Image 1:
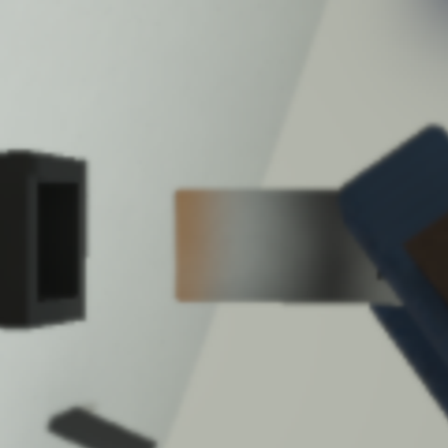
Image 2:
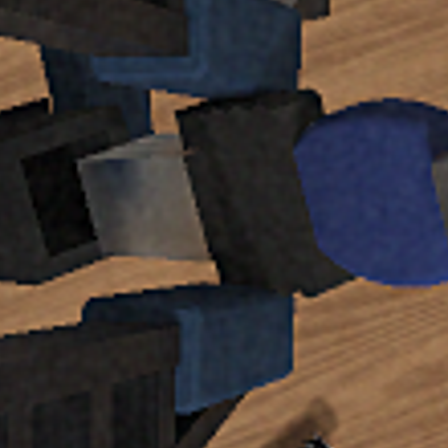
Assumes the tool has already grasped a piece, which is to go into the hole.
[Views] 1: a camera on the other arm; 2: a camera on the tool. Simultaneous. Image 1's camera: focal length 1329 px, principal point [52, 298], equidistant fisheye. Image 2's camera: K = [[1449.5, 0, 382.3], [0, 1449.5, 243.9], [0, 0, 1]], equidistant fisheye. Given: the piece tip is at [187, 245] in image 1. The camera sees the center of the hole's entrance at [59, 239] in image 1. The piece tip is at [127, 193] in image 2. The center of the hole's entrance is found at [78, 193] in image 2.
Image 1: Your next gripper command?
It's lined up and straight, so slide it straight in.
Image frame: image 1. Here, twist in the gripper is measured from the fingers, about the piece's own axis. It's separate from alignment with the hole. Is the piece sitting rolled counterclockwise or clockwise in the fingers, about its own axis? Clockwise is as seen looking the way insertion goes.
counterclockwise
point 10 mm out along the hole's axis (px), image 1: [176, 240]
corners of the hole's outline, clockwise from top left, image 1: [38, 177], [79, 182], [78, 297], [38, 302]
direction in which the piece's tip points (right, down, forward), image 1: [-0.94, -0.02, 0.34]
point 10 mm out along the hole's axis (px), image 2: [126, 191]
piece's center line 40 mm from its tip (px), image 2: [410, 193]
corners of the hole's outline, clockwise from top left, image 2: [19, 159], [107, 129], [134, 225], [48, 258]
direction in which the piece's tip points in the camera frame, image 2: [-0.62, -0.03, 0.78]
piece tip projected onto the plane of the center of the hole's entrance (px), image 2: [74, 194]
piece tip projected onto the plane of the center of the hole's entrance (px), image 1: [59, 244]
